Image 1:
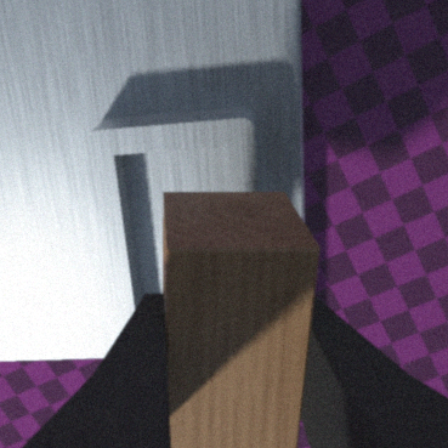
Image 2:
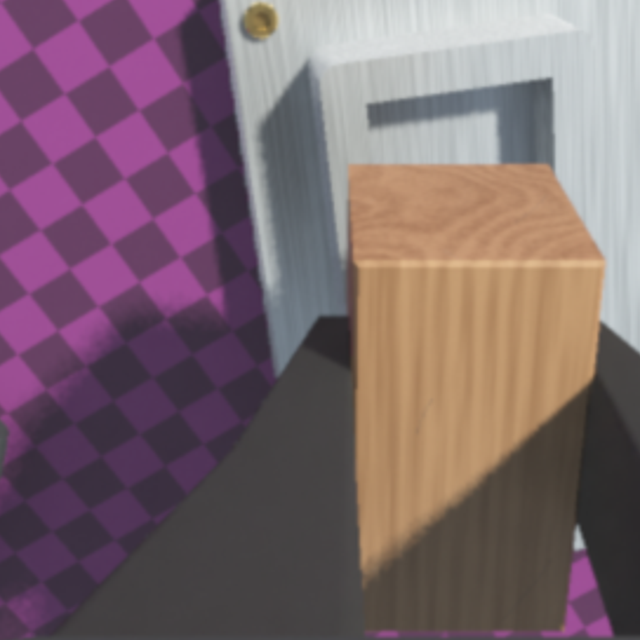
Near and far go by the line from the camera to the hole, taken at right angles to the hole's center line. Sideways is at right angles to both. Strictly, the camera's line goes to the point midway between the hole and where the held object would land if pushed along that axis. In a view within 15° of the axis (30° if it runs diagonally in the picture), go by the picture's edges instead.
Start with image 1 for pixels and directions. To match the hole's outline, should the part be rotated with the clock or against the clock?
against
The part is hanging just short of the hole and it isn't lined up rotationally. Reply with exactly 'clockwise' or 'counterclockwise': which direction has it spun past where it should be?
clockwise
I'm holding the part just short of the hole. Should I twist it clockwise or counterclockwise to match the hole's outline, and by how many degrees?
Counterclockwise, 6.3 degrees.
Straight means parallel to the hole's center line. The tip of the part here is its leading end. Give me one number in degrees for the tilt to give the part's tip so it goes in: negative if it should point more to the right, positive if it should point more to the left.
-7.5°
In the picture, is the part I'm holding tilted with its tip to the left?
Yes
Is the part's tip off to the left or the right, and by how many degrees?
The left, 7.5°
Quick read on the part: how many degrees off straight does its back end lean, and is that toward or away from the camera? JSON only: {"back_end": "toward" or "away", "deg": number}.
{"back_end": "toward", "deg": 1.8}
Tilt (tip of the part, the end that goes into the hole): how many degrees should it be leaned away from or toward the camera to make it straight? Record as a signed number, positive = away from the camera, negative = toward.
-1.8°
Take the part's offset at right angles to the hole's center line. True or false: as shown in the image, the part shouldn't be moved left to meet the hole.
False
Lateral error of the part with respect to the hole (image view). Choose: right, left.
Right
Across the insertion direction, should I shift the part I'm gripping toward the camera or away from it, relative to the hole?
I should shift it away from the camera.
